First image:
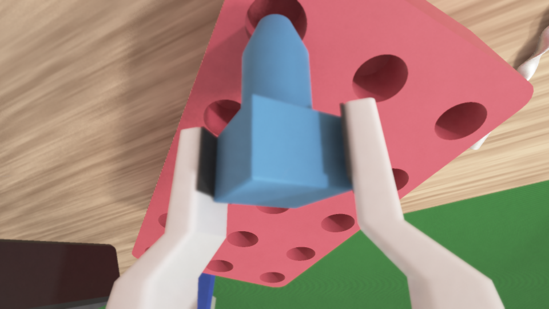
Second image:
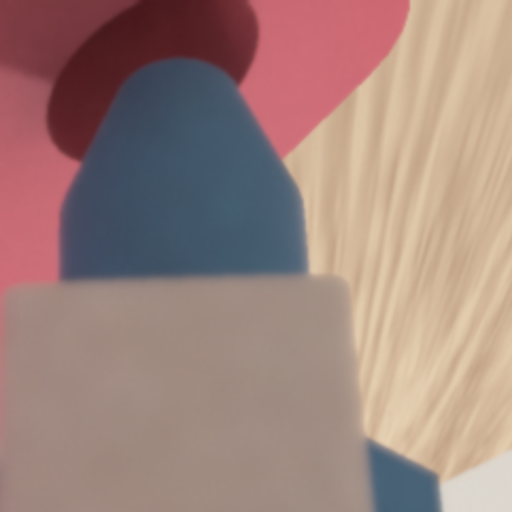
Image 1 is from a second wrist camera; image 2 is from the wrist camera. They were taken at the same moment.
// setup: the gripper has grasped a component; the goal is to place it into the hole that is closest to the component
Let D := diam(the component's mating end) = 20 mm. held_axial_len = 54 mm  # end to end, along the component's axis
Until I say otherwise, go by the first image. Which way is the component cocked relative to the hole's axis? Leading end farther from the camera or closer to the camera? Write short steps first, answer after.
If it were straight, the component would be seen about 22° from end-on
It's seen about 47° from end-on
Its rear end leans 47 - 22 = 25° farther from the camera, so its leading end points closer to the camera
Answer: Closer

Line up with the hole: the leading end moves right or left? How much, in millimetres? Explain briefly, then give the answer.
Leading end at (274, 27), hole at (276, 25)
Gap along the axis ≈ 3.3 mm
Pushed straight in, it lands at (274, 23)
Its miss has a component of 1.3 px left
Scale that way ≈ 3.08 px/mm
Offset = 1.3 / 3.08 = 0.4 mm
Answer: Right, 0.4 mm

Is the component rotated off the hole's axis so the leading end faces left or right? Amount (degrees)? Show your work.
Leading end at (274, 27)
50 mm back along its center line: (278, 181)
If it were straight, that would be at (274, 129)
The difference has a component of 3.6 px right
At about 4.4 px/mm, that's 3.6 / 4.4 = 0.8 mm
Its rear end leans asin(0.8 / 50) = 1° that way, so its leading end points left
Answer: Left, 1°

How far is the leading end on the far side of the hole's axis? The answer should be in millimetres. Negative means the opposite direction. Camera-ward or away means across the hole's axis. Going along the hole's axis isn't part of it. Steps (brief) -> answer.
The first image: leading end at (274, 27), hole at (276, 25)
The second image: leading end at (178, 108), hole at (153, 82)
Let g be the gap along the axis, d the offset away from the first image's camera, and s the offset to the right in the first image
s ≈ -0.4 mm
In the first image it looks 0.6 mm out along the axis: 0.36 g + 0.93 d + 0.01 s = 0.6
In the second image it looks 2.8 mm out along the axis: 0.83 g - 0.32 d + 0.45 s = 2.8
Solving: g = 3.3 mm, d = -0.6 mm
Answer: -0.6
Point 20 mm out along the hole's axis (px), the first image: (276, 54)
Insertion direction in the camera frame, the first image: [0.00, -0.70, 0.71]
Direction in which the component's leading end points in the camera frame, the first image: [-0.02, -0.94, 0.35]
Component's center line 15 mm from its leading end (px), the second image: (182, 255)
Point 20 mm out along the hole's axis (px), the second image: (256, 272)
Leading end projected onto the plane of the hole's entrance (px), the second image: (162, 77)

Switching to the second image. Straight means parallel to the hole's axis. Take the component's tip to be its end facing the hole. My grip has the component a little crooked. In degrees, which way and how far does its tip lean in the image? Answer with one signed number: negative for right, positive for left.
-21°
